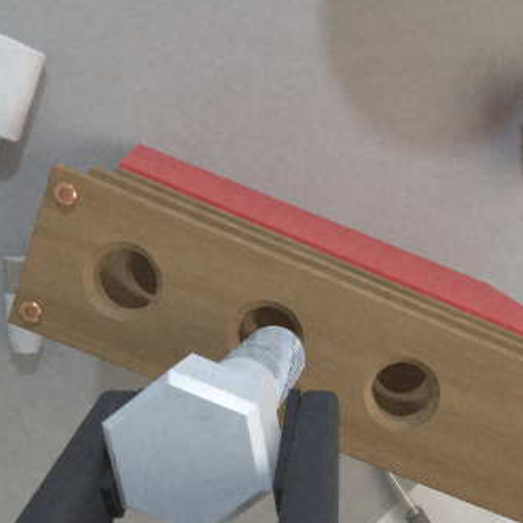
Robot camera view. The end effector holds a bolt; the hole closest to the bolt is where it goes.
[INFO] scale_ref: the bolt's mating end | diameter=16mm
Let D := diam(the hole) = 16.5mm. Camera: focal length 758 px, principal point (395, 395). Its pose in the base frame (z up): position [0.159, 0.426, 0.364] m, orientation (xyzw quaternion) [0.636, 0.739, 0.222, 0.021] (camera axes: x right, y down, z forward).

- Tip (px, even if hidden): (275, 355)
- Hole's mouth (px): (265, 338)
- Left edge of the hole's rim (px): (233, 338)
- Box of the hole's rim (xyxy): [233, 307, 296, 369]
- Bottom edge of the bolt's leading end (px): (276, 383)
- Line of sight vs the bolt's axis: 16 degrees
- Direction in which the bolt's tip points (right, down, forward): [0.03, -0.27, 0.96]
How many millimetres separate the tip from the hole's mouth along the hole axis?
Can't tell exactly from nearly end-on: roughly 1 to 22 mm. A side view would settle it.
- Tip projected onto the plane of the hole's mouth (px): (278, 350)
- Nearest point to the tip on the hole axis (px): (260, 343)
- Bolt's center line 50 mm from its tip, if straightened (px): (234, 411)
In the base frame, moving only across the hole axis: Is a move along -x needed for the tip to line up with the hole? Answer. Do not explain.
Yes
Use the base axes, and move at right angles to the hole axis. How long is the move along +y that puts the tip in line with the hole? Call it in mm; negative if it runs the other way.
-4
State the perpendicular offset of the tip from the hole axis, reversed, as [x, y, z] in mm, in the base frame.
[-2.3, -3.8, -1.2]
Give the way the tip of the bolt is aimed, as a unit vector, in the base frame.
[0.05, 0.29, -0.95]
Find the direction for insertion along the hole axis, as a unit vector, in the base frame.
[0.06, 0.27, -0.96]
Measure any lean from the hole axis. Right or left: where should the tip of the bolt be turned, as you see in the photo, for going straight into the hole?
left
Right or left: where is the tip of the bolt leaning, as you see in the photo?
right
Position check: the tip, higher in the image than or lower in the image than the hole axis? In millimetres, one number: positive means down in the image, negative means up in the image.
3
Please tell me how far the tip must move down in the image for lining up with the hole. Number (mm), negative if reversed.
-3
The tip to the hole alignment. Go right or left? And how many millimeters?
Left, 3 mm
